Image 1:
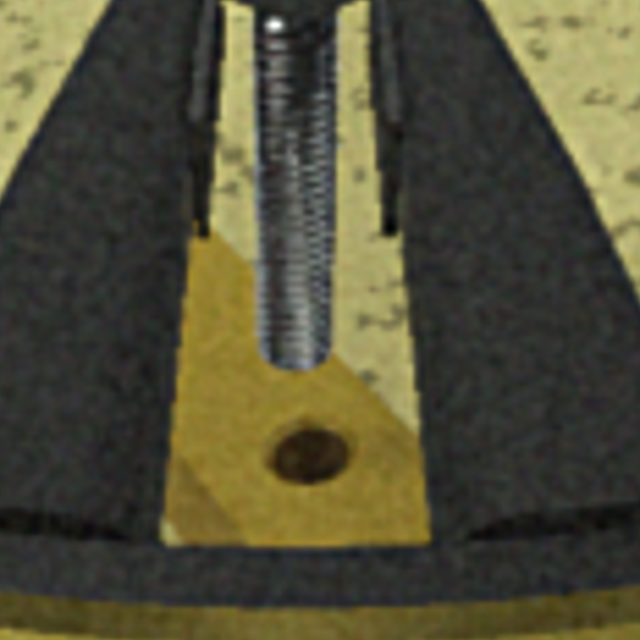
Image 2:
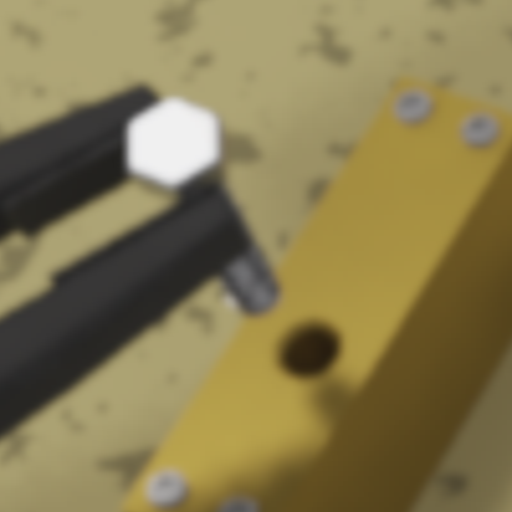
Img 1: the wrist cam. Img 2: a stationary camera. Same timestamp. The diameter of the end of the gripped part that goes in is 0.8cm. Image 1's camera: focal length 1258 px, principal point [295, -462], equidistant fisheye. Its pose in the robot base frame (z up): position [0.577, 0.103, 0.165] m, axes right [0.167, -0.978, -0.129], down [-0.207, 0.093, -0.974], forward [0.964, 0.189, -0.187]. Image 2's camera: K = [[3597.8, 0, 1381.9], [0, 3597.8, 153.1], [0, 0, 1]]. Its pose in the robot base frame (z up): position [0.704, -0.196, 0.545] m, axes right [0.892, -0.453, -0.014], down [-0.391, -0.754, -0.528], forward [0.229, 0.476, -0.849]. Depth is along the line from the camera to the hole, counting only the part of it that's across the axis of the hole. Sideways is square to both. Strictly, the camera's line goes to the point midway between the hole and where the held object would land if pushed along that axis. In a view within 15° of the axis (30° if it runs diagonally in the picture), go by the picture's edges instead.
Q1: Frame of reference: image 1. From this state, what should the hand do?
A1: Tilt the gripped part's back end 7° left, pivoting on its lower end. Shift the gripped part 0.8 mm left and 3.1 mm to the far side. Then push it straight in.
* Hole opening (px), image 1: [309, 450]
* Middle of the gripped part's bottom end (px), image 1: [295, 348]
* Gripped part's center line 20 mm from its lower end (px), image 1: [295, 214]
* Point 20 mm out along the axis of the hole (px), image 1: [286, 344]
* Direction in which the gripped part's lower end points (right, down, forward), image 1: [0.00, 0.98, 0.19]
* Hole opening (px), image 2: [308, 349]
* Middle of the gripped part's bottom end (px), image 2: [257, 295]
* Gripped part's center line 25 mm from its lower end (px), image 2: [220, 227]
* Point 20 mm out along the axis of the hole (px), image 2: [274, 287]
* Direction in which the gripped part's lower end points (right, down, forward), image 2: [-0.06, 0.44, 0.90]
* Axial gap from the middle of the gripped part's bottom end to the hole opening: 22.4 mm
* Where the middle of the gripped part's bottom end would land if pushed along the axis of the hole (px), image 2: [296, 364]
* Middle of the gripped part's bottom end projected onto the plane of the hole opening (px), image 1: [320, 467]
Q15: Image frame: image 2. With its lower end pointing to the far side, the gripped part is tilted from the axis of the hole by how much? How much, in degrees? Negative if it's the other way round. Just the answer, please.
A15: 7
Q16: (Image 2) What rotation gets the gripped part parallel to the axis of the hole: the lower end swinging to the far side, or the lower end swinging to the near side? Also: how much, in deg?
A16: 7° to the near side
